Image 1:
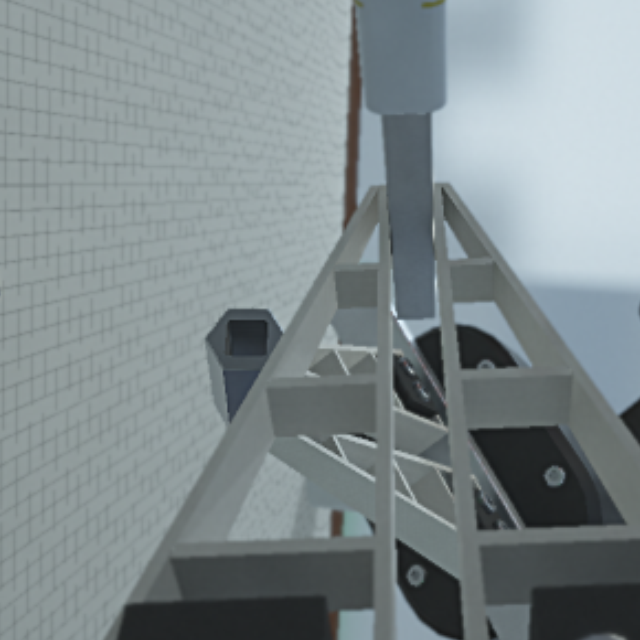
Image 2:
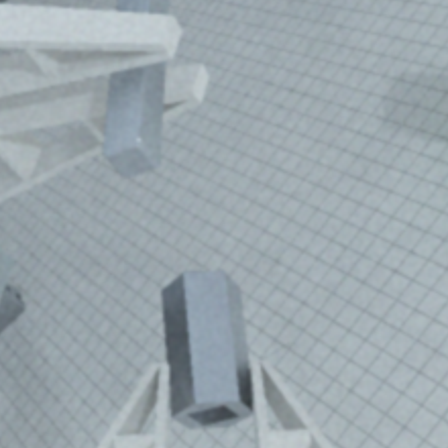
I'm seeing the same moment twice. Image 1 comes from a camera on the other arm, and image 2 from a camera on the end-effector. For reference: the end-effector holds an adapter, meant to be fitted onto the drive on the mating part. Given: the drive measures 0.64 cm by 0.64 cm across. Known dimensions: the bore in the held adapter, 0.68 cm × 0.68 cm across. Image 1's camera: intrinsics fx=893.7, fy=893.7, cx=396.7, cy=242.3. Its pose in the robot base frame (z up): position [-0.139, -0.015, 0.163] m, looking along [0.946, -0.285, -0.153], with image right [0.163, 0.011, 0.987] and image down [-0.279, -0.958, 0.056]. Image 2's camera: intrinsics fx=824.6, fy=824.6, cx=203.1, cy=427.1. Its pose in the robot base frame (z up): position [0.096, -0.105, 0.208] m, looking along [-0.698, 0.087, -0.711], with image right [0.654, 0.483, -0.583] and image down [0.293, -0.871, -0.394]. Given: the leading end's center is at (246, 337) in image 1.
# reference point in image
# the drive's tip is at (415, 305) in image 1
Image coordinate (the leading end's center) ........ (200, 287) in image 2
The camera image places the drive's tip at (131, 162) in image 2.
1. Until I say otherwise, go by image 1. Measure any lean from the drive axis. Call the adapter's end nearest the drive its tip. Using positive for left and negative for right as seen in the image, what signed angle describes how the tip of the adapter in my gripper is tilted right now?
-7°
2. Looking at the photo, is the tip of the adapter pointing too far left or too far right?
It's pointing too far right.
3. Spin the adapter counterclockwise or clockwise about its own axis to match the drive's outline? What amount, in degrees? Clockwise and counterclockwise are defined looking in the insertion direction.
Counterclockwise, 1°
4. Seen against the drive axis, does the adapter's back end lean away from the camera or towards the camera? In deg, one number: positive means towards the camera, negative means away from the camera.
-4
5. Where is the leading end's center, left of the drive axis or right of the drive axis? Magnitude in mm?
Left, 27.7 mm
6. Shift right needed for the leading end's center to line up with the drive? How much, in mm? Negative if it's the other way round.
27.7
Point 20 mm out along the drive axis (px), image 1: (418, 372)
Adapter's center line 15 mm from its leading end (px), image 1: (249, 381)
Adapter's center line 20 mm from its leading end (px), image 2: (211, 396)
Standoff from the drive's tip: 3.3 mm
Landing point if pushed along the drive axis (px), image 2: (201, 271)
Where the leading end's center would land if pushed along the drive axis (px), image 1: (243, 326)
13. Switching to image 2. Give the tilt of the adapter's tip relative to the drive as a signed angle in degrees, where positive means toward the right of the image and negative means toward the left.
-7°
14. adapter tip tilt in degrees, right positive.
-7
